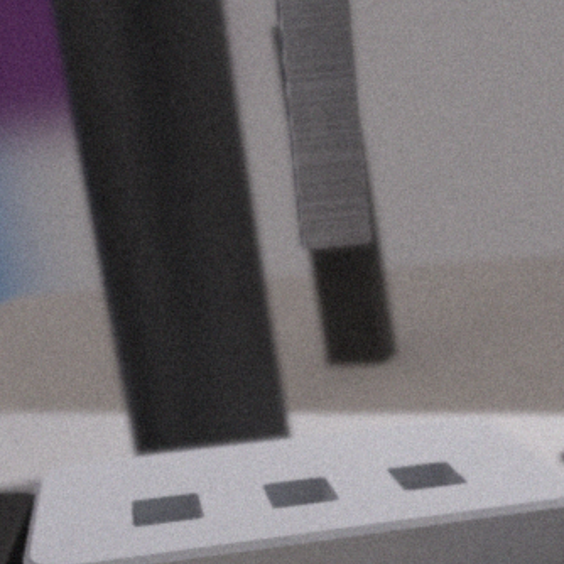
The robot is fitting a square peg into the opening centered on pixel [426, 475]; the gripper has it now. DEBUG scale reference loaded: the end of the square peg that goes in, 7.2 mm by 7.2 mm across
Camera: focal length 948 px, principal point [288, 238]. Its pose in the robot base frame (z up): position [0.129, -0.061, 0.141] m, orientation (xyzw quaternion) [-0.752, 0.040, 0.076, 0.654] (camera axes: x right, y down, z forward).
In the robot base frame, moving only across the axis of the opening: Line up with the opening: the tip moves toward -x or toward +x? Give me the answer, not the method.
+x
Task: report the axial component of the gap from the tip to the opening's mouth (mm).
28.2
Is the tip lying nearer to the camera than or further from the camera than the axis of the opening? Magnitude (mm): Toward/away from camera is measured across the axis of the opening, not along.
5.9 mm nearer
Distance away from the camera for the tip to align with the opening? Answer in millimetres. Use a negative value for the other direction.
5.9
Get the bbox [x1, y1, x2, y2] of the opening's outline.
[385, 460, 469, 491]
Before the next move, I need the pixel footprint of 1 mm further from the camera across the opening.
3.2
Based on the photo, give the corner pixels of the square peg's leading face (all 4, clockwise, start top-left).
[299, 240], [364, 233], [372, 243], [302, 250]
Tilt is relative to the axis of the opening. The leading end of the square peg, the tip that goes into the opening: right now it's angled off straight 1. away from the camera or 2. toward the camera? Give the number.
1
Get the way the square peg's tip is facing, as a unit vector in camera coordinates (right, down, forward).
[0.10, 0.98, 0.14]
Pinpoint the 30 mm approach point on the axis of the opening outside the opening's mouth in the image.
[415, 215]
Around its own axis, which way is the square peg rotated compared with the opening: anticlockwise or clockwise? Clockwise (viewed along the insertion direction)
clockwise
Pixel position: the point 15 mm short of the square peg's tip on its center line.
[320, 99]
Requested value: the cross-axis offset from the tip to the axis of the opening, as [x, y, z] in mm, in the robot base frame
[9.0, 5.5, -1.1]
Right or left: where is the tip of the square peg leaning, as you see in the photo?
right
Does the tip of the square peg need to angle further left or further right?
Further left
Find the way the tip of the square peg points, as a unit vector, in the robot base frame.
[-0.07, 0.01, -1.00]
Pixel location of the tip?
[334, 241]
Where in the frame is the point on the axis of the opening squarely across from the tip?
[416, 231]
